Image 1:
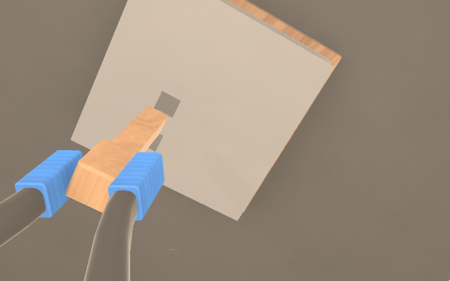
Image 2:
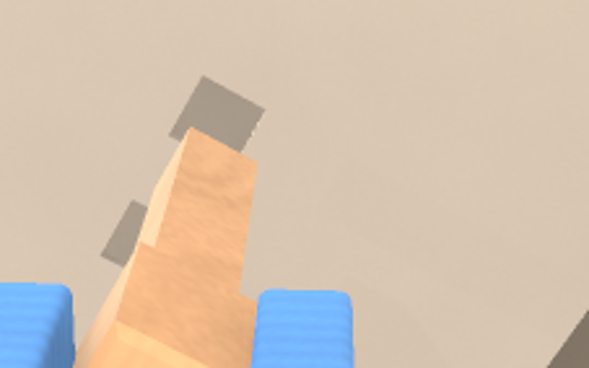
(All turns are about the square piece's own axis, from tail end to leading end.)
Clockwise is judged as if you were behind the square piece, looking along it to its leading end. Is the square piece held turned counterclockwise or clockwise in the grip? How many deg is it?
29° clockwise
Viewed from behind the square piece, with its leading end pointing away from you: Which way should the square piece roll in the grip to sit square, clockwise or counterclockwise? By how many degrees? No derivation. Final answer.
29° counterclockwise
